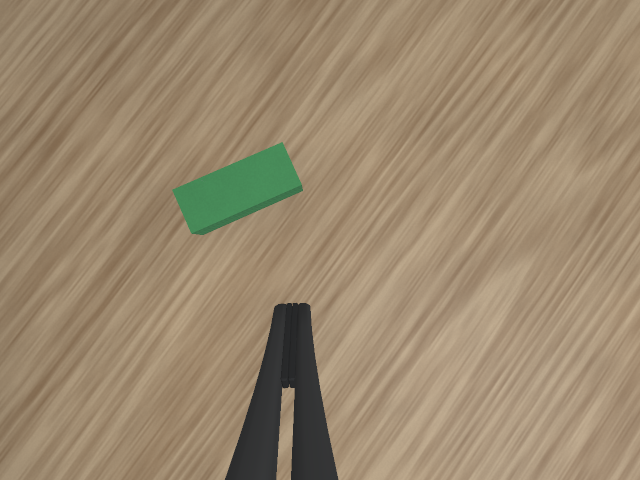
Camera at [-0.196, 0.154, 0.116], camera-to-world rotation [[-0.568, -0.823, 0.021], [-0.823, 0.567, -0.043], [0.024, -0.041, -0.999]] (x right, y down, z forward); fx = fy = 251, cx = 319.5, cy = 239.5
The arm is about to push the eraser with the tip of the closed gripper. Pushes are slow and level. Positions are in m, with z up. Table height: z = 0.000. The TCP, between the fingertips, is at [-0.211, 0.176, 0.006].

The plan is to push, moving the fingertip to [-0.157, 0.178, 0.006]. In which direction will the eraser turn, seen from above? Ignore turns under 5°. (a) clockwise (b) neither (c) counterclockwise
a
